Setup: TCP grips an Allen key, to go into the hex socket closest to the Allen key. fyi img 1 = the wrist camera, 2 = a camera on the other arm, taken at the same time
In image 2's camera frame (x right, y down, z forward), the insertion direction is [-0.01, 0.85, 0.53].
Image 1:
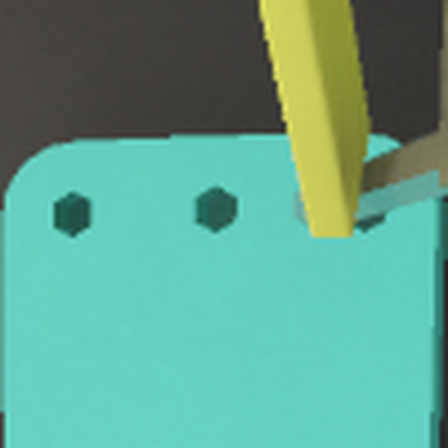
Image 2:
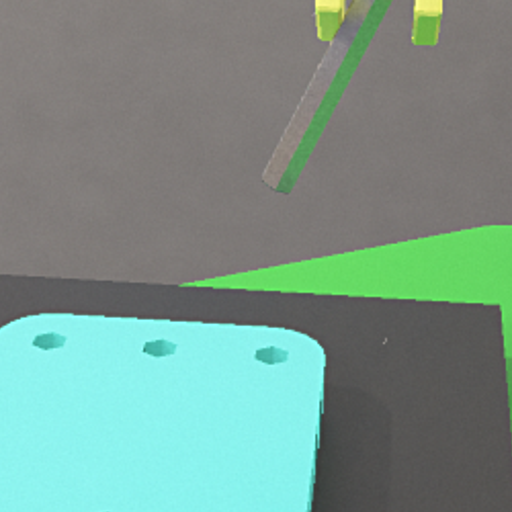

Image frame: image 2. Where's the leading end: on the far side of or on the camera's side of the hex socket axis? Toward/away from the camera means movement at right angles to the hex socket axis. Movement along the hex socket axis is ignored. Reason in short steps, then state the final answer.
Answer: Leading end at (275, 184), hex socket at (271, 355)
Gap along the axis ≈ 29.3 mm
Pushed straight in, it lands at (271, 359)
Its miss has a component of 4.2 px towards the camera
Scale that way ≈ 3.3 px/mm
Offset = 4.2 / 3.3 = 1.3 mm
Answer: Camera's side
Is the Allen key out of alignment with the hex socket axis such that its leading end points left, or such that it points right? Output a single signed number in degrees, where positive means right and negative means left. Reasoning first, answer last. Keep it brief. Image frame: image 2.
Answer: Leading end at (275, 184)
20 mm back along its center line: (339, 63)
If it were straight, that would be at (278, 49)
The difference has a component of 60.8 px right
At about 7.31 px/mm, that's 60.8 / 7.31 = 8.3 mm
Its back end leans asin(8.3 / 20) = 25° that way, so its leading end points left
Answer: -25
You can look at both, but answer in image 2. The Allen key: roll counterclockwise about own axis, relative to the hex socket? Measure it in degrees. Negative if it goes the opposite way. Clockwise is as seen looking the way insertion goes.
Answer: 0
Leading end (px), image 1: (316, 206)
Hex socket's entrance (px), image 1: (364, 208)
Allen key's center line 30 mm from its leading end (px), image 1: (404, 175)
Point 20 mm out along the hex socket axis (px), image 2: (274, 239)
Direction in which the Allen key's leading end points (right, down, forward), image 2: [-0.42, 0.76, 0.49]
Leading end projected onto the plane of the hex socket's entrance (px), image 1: (365, 219)
